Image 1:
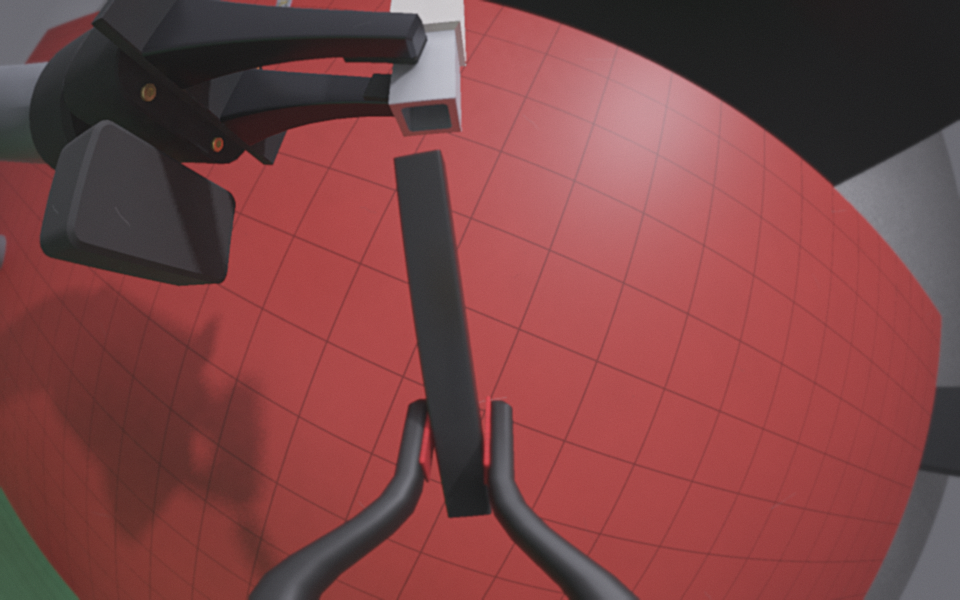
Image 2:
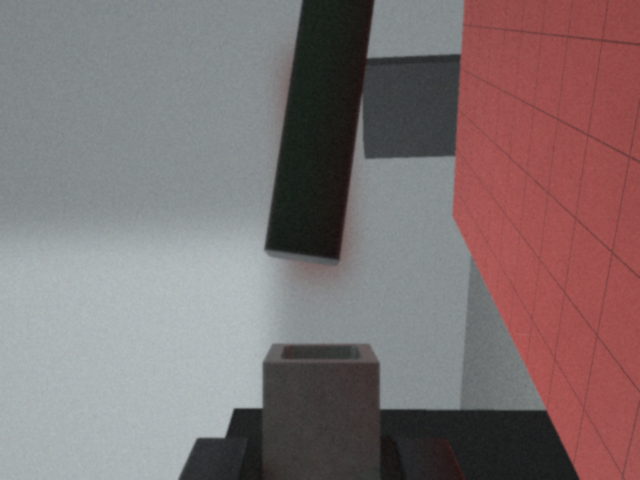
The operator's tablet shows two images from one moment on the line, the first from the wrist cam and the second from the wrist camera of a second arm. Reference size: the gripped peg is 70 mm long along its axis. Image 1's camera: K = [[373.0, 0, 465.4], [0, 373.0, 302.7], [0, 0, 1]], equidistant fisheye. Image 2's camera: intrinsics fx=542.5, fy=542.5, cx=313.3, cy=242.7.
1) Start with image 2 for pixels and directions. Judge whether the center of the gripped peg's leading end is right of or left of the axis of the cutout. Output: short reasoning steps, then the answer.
Tip at (302, 258), cutout at (320, 352)
Gap along the axis ≈ 11.7 mm
Pushed straight in, it lands at (302, 353)
Its miss has a component of 18.3 px left
Scale that way ≈ 8.04 px/mm
Offset = 18.3 / 8.04 = 2.3 mm
Final answer: Left

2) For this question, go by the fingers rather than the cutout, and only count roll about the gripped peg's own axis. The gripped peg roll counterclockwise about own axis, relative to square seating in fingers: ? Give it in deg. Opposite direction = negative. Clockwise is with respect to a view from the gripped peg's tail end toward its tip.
-1

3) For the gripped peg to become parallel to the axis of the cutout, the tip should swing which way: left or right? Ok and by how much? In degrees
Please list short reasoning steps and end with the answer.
Tip at (302, 258)
30 mm back along its center line: (334, 32)
If it were straight, that would be at (302, 18)
The difference has a component of 33.1 px right
At about 7.81 px/mm, that's 33.1 / 7.81 = 4.2 mm
Its tail end leans asin(4.2 / 30) = 8° that way, so its tip points left
Final answer: Right, 8°

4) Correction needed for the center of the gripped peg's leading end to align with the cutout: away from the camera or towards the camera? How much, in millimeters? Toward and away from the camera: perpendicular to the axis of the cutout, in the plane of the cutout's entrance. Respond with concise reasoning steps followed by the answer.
Image 2: tip at (302, 258), cutout at (320, 352)
Image 1: tip at (420, 161), cutout at (427, 118)
Let g be the gap along the axis, d the offset away from image 2's camera, and s the offset to the right in image 2
s ≈ -2.3 mm
In image 2 it looks 11.4 mm out along the axis: 0.98 g + 0.18 d = 11.4
In image 1 it looks -1.2 mm across the axis (right is positive): 0.98 d + 0.19 s = -1.2
Solving: g = 11.8 mm, d = -0.8 mm
Final answer: Away, 0.8 mm

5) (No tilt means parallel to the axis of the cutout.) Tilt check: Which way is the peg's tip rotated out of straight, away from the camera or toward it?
The tip is rotated 6° toward the camera.

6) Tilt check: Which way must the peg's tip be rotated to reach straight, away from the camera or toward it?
The tip must be rotated 6° away from the camera.

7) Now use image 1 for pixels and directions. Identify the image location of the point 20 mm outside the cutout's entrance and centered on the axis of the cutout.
(426, 204)

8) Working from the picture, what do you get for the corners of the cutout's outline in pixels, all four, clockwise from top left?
(399, 107), (447, 103), (452, 128), (409, 132)

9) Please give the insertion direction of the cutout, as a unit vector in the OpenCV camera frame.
[-0.03, -0.99, 0.11]

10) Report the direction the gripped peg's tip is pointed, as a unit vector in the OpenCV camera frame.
[-0.14, -0.99, -0.02]

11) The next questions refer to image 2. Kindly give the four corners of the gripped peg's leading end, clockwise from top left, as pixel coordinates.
(263, 249), (339, 260), (337, 266), (269, 257)

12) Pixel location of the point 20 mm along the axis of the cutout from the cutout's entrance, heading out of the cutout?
(320, 192)

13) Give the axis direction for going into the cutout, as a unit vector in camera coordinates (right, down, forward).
[0.00, 1.00, -0.02]

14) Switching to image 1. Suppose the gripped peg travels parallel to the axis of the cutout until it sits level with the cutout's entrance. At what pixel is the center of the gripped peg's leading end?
(421, 112)

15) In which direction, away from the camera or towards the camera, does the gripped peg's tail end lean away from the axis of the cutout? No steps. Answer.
Away
